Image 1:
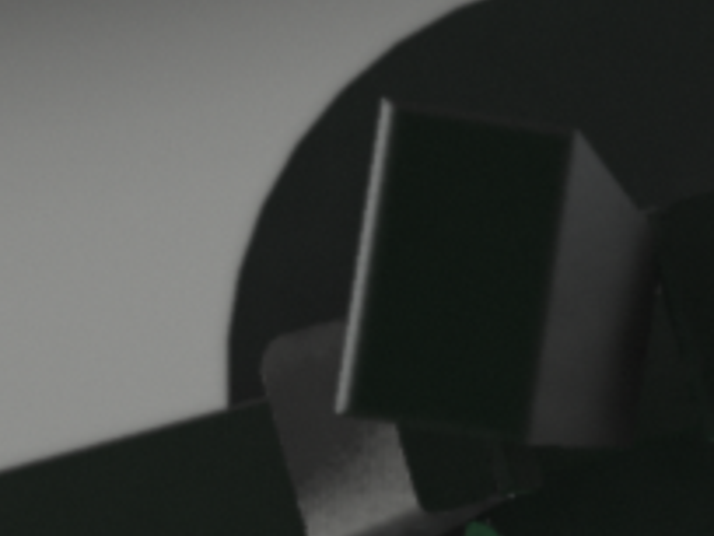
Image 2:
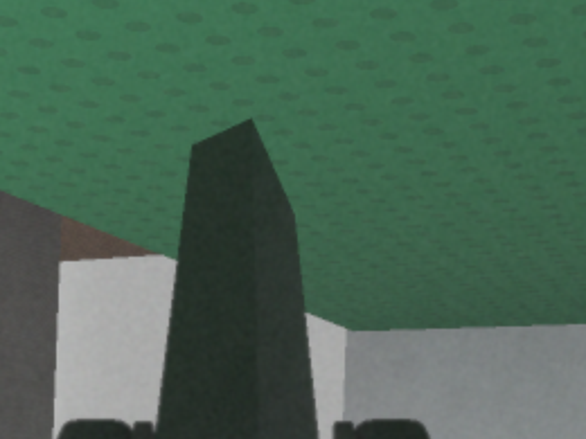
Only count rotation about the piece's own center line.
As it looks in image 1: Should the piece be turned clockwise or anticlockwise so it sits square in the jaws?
anticlockwise

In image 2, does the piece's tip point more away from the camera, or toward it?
away
